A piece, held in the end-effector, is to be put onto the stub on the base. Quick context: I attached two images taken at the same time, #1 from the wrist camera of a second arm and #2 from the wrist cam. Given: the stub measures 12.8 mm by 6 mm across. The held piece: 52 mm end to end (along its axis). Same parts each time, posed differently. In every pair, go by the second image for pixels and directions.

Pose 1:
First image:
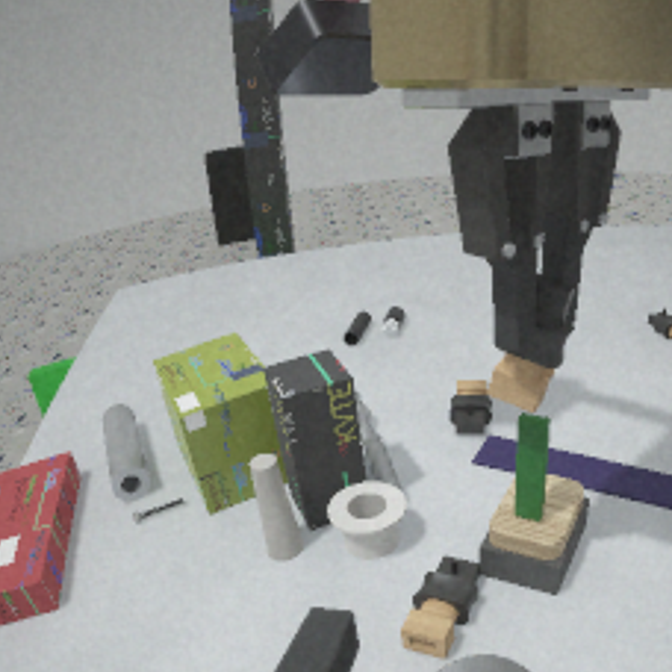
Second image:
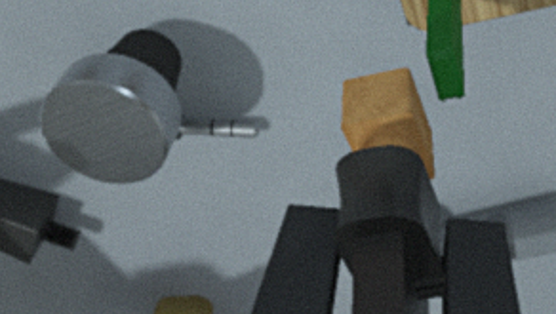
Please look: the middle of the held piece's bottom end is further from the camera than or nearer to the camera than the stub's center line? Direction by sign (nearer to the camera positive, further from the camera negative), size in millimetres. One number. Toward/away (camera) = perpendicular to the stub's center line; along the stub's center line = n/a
1.9

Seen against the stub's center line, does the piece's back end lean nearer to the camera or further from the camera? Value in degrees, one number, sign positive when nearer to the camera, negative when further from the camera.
-11.4

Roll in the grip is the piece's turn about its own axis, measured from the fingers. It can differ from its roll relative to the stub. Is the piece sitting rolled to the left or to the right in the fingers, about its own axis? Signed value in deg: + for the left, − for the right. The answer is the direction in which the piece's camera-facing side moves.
17.4

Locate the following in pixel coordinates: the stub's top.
x=445, y=78

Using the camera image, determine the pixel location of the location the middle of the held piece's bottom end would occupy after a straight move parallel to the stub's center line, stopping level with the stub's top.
x=392, y=69

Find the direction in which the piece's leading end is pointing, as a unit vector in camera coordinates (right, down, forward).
[0.03, -0.73, 0.68]

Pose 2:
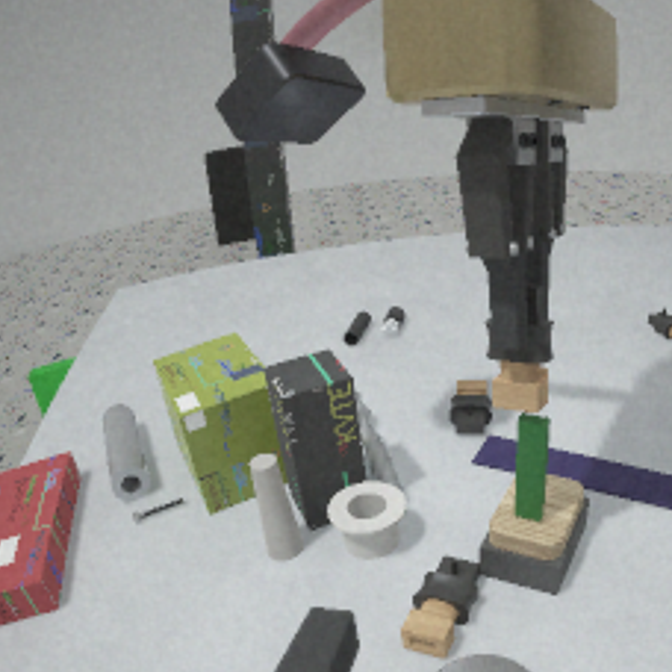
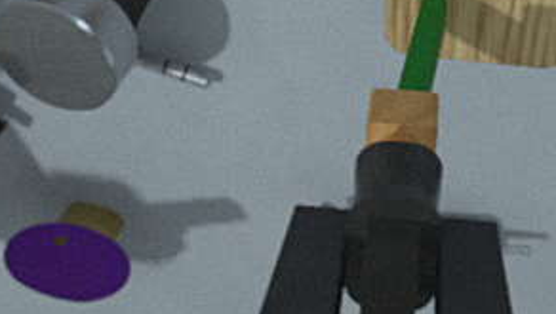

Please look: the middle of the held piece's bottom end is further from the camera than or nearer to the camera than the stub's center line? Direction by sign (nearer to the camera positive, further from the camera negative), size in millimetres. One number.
6.2

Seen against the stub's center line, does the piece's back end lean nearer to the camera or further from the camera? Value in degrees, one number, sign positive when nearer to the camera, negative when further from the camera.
6.2

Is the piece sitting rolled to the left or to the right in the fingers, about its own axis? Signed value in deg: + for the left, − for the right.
0.0

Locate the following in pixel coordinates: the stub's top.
x=403, y=138

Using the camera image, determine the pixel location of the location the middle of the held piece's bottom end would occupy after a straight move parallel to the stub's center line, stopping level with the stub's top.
x=405, y=116

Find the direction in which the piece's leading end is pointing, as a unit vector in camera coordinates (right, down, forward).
[0.12, -0.57, 0.81]

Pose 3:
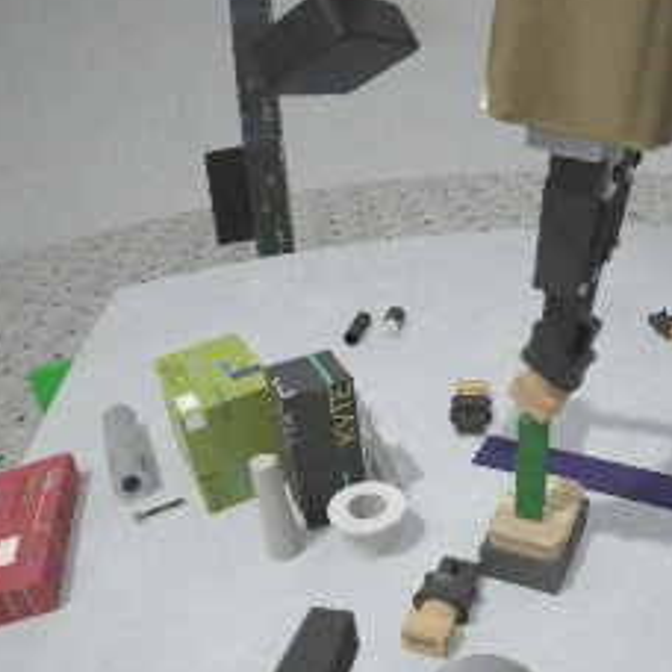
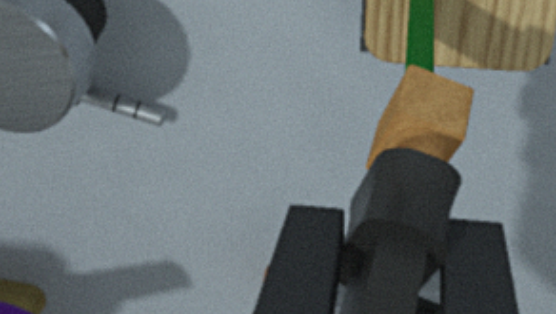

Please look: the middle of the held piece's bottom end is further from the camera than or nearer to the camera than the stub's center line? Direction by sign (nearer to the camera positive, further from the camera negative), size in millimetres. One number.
0.9

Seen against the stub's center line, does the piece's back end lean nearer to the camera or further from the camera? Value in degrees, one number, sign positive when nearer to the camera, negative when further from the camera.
-20.0

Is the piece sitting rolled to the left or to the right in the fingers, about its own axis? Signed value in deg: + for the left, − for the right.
-16.7

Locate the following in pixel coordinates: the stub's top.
x=417, y=97

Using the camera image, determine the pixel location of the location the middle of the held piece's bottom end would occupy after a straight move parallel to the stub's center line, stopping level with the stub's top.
x=424, y=94

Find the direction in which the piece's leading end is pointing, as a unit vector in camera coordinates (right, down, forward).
[0.25, -0.74, 0.63]
